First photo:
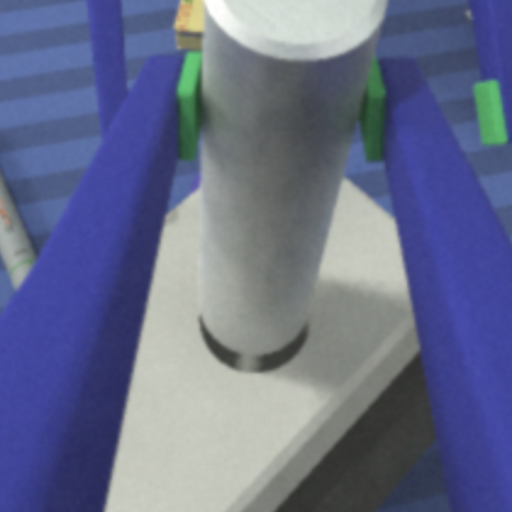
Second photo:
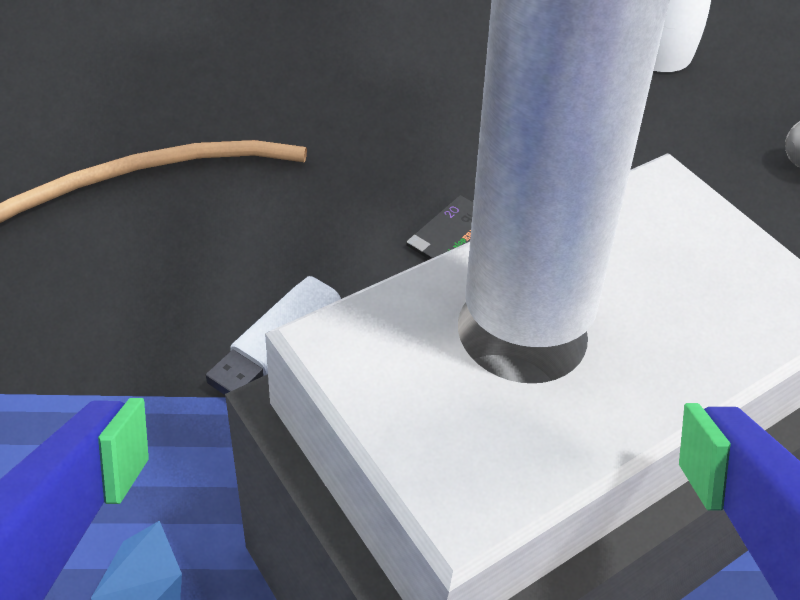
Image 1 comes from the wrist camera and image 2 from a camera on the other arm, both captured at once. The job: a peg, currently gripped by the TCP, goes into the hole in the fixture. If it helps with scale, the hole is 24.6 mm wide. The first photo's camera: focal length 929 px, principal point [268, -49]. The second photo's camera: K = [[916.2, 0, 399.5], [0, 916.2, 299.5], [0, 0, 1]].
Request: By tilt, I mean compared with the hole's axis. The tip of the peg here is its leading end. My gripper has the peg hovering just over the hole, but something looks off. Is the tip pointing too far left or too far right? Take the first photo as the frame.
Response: Too far left.

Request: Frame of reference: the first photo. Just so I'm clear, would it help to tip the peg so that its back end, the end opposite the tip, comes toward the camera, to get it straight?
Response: No

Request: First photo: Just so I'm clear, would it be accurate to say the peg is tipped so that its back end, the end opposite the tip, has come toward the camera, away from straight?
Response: Yes

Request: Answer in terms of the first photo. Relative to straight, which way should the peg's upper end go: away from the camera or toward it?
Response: Its upper end should go away from the camera.
